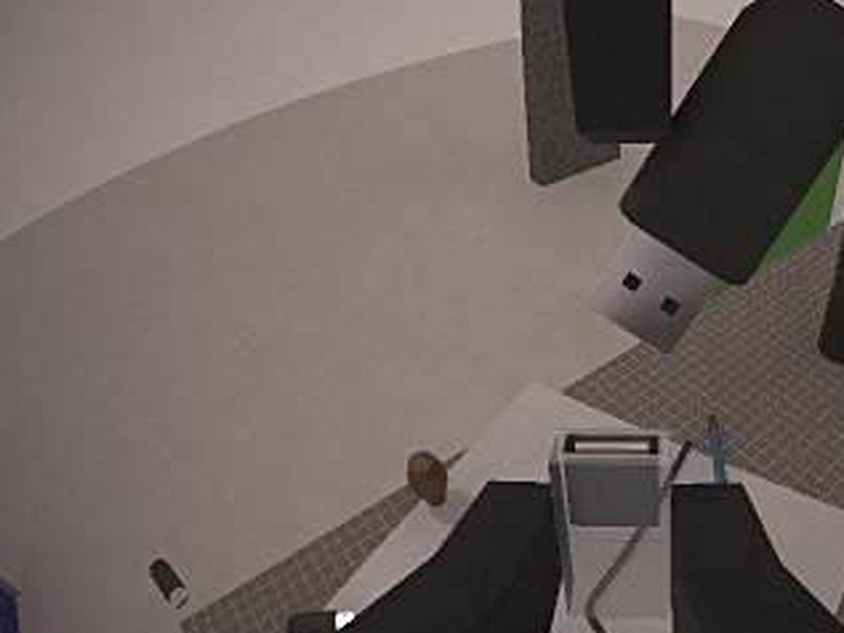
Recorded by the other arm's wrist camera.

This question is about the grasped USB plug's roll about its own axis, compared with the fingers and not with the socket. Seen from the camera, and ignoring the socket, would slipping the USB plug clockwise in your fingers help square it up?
No
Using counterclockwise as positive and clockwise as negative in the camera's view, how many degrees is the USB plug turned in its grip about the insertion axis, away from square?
-7°
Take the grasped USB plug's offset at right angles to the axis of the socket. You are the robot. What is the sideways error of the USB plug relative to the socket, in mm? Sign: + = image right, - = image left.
+2.7 mm
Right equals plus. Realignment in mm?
-2.7 mm
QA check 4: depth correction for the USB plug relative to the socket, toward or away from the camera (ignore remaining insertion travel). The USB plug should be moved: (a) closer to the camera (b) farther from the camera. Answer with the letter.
a
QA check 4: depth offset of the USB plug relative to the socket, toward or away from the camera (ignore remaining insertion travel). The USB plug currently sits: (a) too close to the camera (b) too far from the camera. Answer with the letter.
b
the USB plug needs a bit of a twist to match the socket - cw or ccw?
ccw
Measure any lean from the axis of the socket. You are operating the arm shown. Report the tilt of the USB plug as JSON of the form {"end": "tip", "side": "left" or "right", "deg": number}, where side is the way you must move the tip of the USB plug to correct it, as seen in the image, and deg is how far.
{"end": "tip", "side": "right", "deg": 32}
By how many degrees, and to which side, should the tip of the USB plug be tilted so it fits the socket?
32° to the right
